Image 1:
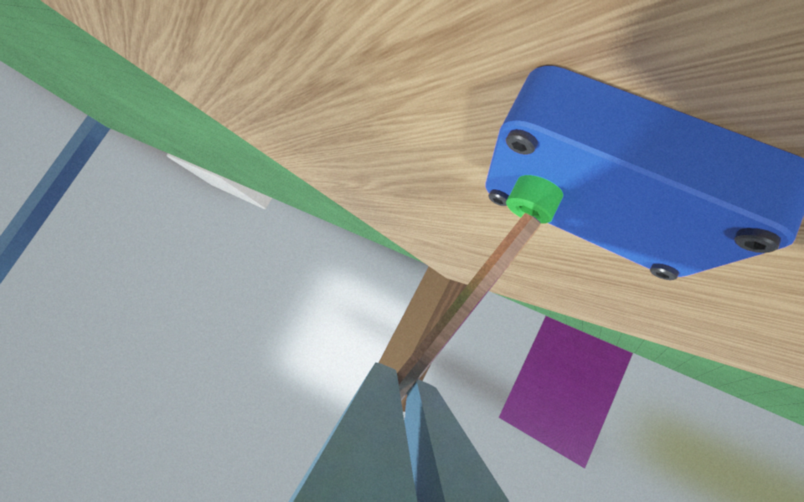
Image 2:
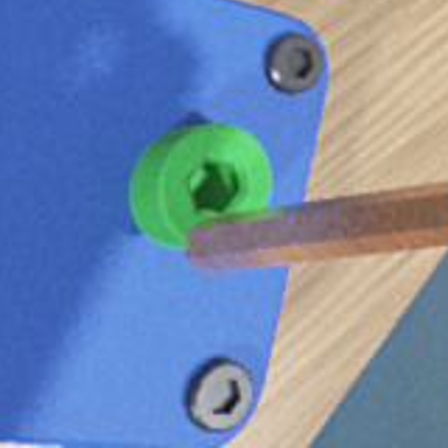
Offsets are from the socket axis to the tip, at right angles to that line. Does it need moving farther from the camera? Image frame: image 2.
Yes.
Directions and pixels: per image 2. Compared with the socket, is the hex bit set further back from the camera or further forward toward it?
Further forward
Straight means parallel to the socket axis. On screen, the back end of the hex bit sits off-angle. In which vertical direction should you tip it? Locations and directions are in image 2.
Down
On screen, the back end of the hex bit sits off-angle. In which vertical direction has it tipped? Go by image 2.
Up
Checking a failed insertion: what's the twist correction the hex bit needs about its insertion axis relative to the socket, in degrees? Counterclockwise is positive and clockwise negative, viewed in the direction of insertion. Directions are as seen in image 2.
22°
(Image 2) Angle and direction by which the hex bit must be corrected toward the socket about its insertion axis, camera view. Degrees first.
22° counterclockwise
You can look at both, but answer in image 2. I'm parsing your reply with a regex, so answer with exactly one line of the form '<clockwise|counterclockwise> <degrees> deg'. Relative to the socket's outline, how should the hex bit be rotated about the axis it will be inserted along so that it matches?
counterclockwise 22 deg
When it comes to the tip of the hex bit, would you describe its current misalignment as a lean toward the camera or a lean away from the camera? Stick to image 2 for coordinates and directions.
Toward
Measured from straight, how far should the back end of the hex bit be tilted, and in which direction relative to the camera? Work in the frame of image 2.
13°, toward the camera
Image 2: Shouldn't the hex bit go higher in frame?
Yes
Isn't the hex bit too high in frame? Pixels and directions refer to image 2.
No
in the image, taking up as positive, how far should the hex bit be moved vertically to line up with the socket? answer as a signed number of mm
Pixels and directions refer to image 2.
+5.4 mm
